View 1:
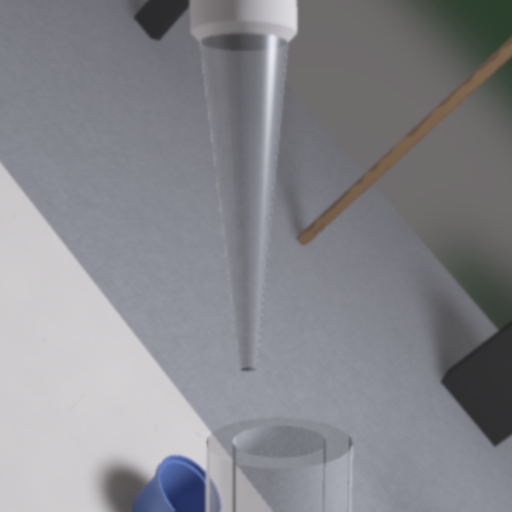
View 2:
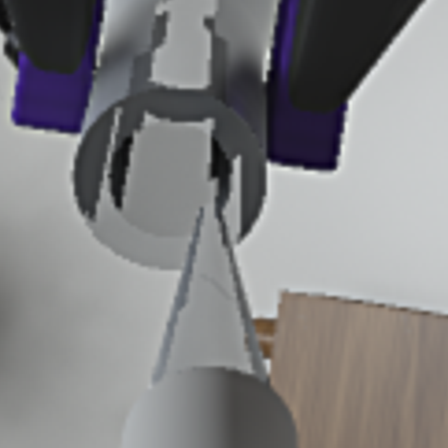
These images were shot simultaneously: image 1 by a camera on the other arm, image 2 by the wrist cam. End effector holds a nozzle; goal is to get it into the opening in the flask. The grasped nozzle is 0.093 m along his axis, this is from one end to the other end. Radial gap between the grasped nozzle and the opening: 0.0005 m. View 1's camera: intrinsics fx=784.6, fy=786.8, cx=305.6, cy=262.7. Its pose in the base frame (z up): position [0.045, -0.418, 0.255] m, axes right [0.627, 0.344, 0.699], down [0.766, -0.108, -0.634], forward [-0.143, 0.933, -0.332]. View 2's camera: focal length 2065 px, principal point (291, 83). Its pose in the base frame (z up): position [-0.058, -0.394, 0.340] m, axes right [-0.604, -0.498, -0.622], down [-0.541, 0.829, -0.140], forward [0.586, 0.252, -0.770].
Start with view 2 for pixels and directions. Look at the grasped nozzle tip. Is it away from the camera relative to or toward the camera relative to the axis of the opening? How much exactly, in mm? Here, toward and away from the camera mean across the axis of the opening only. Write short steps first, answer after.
View 2: tip at (210, 214), opening at (170, 180)
View 1: tip at (248, 369), opening at (279, 440)
Let g be the gap along the axis, d the offset away from view 2's camera, and s the offset to the right in view 2
s ≈ 3.6 mm
In view 2 it looks 2.4 mm out along the axis: 0.35 g + 0.94 d - 0.03 s = 2.4
In view 1 it looks 7.7 mm out along the axis: 0.94 g + 0.34 d - 0.02 s = 7.7
Solving: g = 8.4 mm, d = -0.5 mm
Answer: Toward, 0.5 mm
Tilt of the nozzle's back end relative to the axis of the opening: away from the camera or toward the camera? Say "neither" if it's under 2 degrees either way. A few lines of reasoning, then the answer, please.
If it were straight, the nozzle would be seen about 21° from end-on
It's seen about 24° from end-on
Its back end leans 24 - 21 = 3° away from the camera, so its tip points toward the camera
Answer: Away
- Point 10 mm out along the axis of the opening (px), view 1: (280, 354)
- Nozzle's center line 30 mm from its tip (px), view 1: (244, 95)
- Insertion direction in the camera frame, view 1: [-0.02, 0.99, 0.12]
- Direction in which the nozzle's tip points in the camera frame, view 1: [0.01, 1.00, 0.08]
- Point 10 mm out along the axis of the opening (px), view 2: (165, 223)
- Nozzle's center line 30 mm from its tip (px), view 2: (210, 394)
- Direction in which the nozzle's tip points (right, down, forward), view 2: [-0.03, -0.35, 0.94]
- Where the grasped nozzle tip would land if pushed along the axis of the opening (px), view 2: (212, 178)
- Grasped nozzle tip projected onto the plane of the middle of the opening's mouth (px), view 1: (247, 442)
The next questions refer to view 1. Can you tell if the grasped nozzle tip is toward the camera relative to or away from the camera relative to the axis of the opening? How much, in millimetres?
Toward, 0.6 mm
